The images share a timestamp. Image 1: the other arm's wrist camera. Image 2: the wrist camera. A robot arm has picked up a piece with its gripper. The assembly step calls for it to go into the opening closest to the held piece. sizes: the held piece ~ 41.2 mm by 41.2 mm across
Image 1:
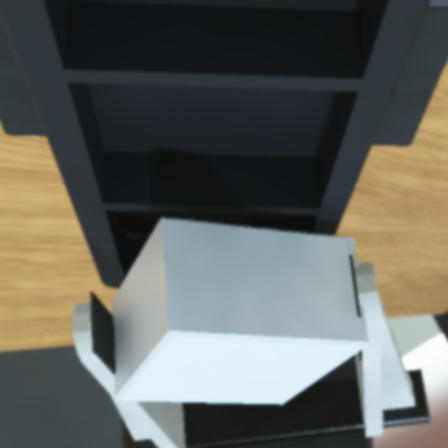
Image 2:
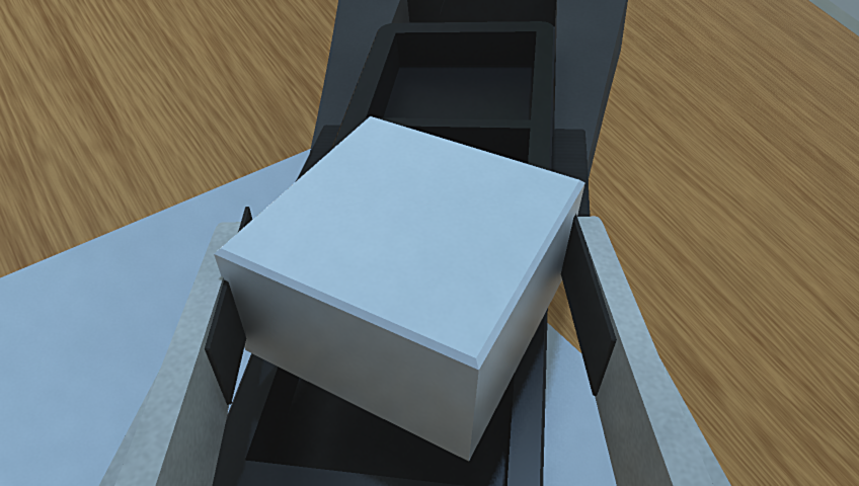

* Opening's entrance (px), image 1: (211,250)
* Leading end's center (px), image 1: (225,270)
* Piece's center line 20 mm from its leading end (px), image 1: (233,356)
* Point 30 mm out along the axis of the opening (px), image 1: (209,381)
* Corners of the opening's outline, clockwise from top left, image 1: (104,210), (318,215), (295,282), (124,279)
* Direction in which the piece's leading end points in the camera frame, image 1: [-0.09, -0.95, 0.30]
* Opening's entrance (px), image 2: (395,357)
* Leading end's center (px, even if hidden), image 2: (413,315)
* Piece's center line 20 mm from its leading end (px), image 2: (412,231)
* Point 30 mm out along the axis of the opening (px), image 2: (368,248)
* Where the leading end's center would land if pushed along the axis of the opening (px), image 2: (417,334)
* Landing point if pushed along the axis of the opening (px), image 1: (225,242)
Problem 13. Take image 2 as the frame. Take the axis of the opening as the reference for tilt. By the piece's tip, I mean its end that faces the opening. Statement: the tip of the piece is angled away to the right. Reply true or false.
false
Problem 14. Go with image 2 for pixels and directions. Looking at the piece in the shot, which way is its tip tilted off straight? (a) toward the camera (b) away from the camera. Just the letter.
a
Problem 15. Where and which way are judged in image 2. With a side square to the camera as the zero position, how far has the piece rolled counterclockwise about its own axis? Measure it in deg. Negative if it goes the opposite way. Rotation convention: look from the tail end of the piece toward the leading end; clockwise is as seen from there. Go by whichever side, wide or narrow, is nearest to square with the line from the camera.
-30
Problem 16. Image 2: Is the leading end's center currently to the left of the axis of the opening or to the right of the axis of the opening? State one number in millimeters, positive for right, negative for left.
5
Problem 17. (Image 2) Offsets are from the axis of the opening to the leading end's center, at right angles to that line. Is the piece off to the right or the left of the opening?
It's off to the right.
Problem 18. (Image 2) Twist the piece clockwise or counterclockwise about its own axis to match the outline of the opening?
Counterclockwise
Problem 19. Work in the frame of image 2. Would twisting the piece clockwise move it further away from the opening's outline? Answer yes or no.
Yes
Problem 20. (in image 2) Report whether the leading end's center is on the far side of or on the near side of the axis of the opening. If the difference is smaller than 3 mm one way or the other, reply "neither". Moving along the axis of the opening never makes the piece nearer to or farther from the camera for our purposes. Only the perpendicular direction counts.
Far side
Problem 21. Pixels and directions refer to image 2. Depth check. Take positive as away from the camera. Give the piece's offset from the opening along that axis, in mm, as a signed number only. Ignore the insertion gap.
+4
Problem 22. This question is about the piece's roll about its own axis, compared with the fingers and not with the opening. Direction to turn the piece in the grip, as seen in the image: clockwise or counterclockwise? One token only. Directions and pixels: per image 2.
counterclockwise
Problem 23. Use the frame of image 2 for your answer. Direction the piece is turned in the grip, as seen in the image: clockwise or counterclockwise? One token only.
clockwise
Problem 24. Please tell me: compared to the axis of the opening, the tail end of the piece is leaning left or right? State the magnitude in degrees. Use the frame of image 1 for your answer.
Right, 5 deg
